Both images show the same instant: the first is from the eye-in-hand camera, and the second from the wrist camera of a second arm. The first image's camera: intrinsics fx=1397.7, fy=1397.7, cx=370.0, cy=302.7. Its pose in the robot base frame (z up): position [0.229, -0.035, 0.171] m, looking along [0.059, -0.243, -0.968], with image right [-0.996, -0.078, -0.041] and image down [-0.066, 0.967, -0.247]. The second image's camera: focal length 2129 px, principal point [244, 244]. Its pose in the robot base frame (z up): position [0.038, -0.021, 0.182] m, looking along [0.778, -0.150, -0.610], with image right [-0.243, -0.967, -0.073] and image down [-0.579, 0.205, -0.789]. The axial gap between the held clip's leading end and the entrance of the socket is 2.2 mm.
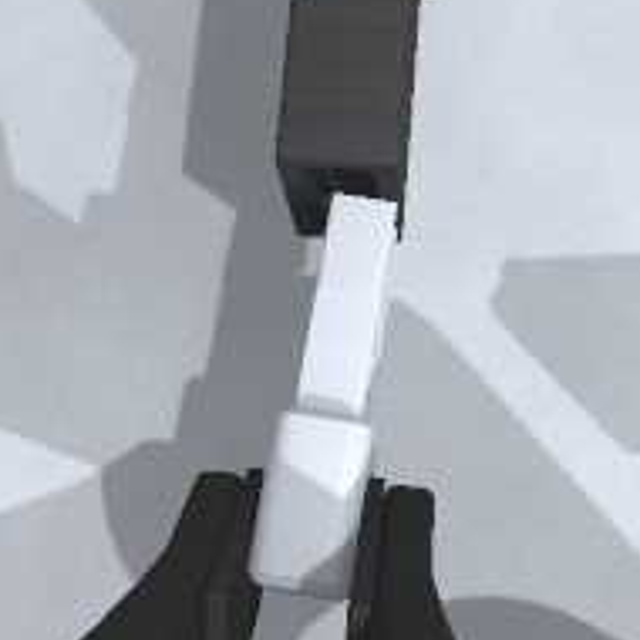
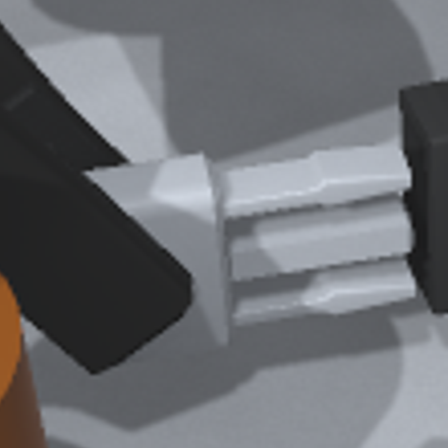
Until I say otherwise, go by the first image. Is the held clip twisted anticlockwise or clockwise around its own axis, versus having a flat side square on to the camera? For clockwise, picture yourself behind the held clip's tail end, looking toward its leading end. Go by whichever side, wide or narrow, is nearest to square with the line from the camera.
Anticlockwise
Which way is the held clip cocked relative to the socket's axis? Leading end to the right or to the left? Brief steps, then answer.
Leading end at [366, 224]
30 mm back along its center line: [319, 492]
If it were straight, that would be at [344, 495]
The difference has a component of 25.2 px to the left
At about 9.45 px/mm, that's 25.2 / 9.45 = 2.7 mm
Its tail end leans asin(2.7 / 30) = 5° that way, so its leading end points to the right
Final answer: Right
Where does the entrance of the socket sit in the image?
[343, 203]
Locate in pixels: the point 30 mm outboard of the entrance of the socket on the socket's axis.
[319, 472]
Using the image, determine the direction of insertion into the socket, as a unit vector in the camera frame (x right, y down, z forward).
[0.08, -0.97, 0.24]
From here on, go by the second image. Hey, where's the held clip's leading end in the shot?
[407, 221]
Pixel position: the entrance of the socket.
[417, 204]
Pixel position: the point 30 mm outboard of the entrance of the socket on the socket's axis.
[183, 253]
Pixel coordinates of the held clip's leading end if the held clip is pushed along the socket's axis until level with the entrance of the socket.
[424, 217]
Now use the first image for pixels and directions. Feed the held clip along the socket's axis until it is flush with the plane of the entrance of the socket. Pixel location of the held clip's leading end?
[368, 205]
